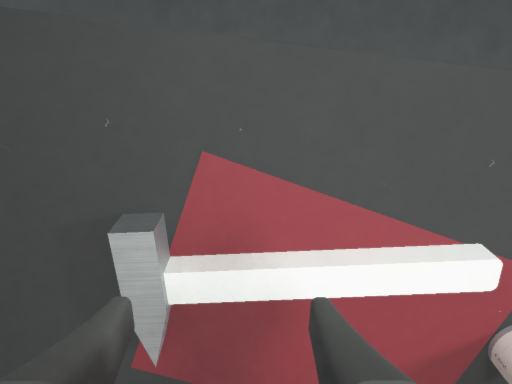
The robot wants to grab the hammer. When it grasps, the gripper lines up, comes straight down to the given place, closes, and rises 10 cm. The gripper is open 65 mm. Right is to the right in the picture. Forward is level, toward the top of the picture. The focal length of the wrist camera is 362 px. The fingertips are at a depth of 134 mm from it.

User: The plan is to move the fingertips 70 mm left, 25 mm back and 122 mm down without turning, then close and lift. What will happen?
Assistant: It swings in the fingers, since they grip too far from its center of mass.

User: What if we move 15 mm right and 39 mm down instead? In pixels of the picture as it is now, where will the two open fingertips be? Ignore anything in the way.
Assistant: (190, 257) and (328, 258)

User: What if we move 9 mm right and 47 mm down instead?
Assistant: (181, 248) and (313, 249)

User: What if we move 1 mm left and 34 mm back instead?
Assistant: (141, 382) and (303, 382)

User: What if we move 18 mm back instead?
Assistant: (140, 352) and (308, 352)

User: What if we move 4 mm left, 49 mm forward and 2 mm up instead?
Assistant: (98, 192) and (304, 194)

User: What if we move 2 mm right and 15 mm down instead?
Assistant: (149, 289) and (309, 289)

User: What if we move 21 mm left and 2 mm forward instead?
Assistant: (74, 311) and (252, 312)

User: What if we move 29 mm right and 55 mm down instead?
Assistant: (222, 241) and (349, 241)
